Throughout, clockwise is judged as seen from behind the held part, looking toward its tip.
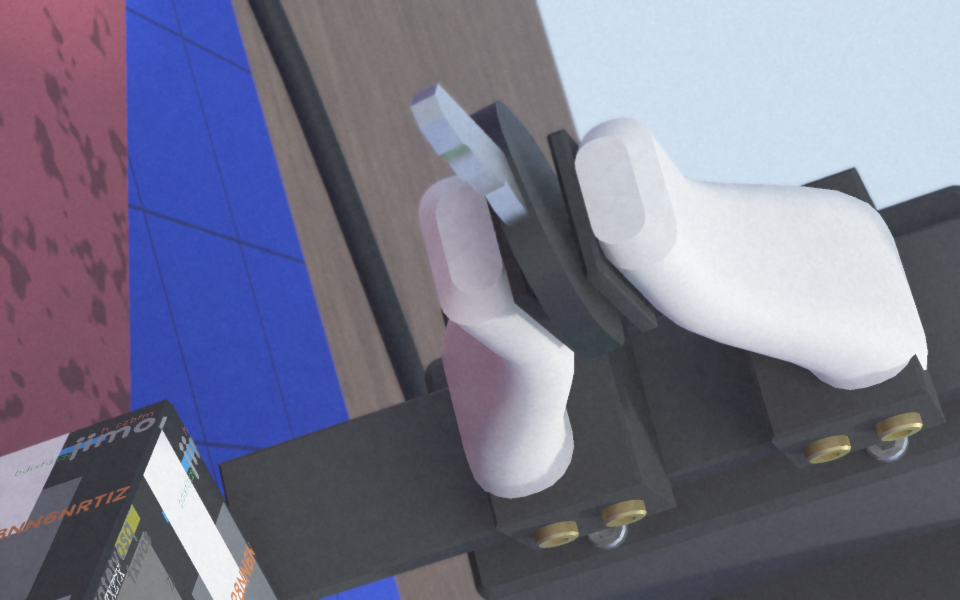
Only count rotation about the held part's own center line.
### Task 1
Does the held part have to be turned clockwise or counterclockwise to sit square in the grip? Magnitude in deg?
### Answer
8° counterclockwise
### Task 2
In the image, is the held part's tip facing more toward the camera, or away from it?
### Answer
Toward
